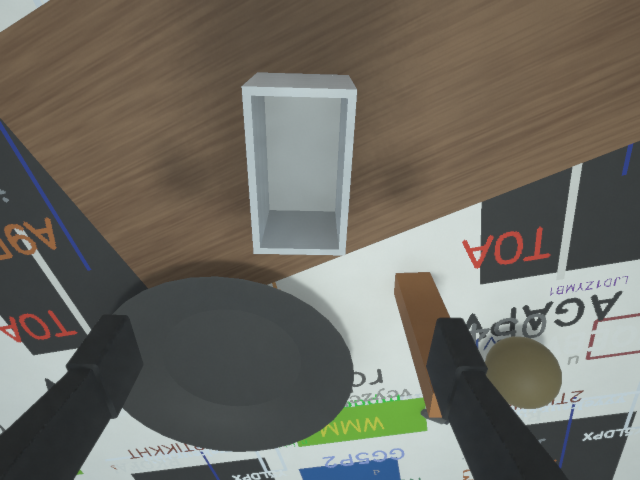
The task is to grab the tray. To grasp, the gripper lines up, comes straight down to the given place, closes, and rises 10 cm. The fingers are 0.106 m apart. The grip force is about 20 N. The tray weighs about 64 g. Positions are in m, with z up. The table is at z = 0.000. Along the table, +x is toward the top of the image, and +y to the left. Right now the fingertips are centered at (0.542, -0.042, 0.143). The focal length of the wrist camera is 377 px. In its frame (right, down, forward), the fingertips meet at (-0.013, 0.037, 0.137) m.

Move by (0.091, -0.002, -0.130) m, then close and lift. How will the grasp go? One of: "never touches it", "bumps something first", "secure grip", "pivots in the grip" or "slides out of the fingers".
never touches it

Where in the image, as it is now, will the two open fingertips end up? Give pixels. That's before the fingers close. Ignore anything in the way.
(199, 38) and (396, 42)

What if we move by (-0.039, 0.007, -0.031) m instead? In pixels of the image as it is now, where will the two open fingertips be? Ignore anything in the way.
(169, 352) and (388, 353)

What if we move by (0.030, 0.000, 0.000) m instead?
(114, 273) and (444, 276)

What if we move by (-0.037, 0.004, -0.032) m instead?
(174, 349) and (393, 351)

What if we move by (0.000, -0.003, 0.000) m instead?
(145, 341) and (438, 343)

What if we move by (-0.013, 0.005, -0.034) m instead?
(163, 307) and (395, 309)

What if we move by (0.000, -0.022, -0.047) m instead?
(226, 266) and (451, 269)

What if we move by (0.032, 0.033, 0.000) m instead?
(7, 267) and (342, 270)
